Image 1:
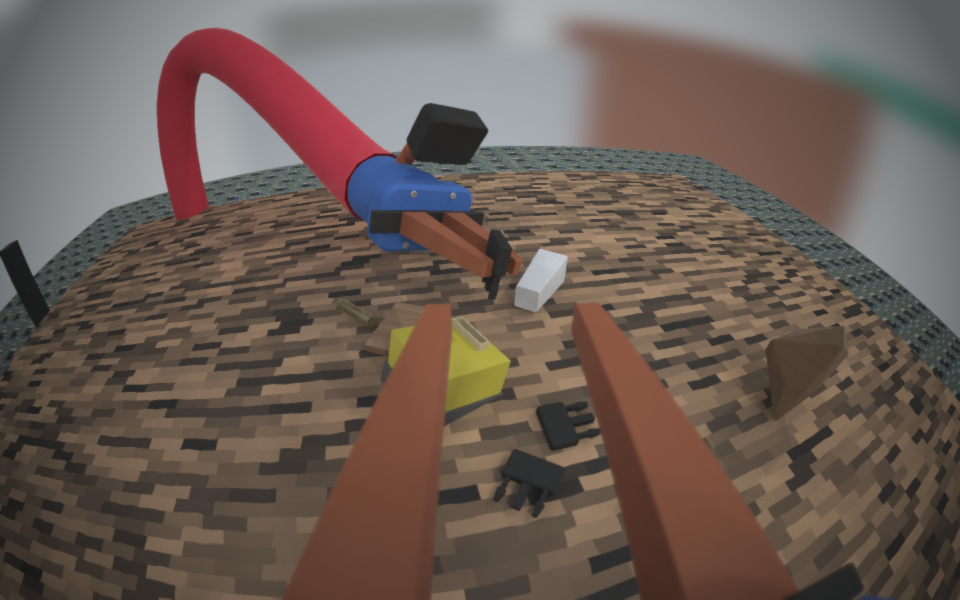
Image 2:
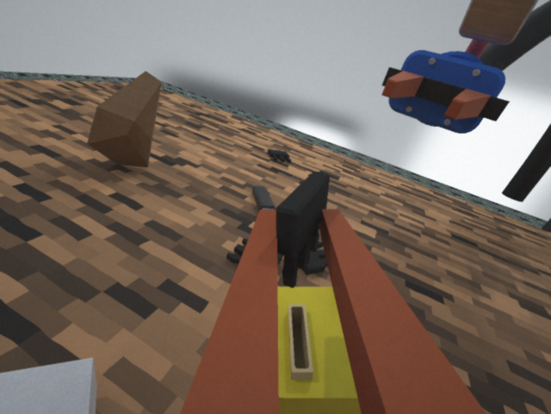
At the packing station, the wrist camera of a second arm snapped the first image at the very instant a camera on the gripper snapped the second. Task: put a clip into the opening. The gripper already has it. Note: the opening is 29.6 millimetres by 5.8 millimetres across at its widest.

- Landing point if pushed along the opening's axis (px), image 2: (297, 320)
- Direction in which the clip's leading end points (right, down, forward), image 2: [0.01, 0.86, 0.51]
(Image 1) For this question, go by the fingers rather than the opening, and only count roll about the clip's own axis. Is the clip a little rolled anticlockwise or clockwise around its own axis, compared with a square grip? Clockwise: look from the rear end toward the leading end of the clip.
Clockwise
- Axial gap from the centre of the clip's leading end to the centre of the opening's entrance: 34 mm
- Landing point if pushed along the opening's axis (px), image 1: (476, 335)
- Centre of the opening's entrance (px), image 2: (299, 334)
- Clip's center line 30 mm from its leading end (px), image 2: (305, 198)
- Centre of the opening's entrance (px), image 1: (470, 330)
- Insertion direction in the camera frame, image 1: [-0.21, 0.87, 0.45]
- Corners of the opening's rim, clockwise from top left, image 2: (291, 306), (302, 306), (309, 368), (294, 368)
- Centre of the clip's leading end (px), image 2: (301, 265)
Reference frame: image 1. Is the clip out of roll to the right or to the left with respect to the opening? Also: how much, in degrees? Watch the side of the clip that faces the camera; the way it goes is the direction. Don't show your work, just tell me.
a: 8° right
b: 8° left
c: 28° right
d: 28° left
d
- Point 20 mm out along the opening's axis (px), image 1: (476, 303)
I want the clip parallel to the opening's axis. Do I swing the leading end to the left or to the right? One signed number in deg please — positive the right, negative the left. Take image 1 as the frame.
0
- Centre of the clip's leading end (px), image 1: (488, 289)
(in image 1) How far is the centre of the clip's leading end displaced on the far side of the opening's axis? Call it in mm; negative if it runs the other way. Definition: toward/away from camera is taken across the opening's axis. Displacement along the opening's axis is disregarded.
-5
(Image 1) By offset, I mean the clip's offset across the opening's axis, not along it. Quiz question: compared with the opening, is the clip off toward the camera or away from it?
Toward it
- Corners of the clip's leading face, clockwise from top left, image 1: (481, 280), (488, 281), (495, 299), (488, 299)
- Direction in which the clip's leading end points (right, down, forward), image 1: [-0.21, 0.88, 0.43]
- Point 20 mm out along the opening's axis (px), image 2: (301, 302)
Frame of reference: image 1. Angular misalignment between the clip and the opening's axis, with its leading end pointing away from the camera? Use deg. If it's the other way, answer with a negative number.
-1
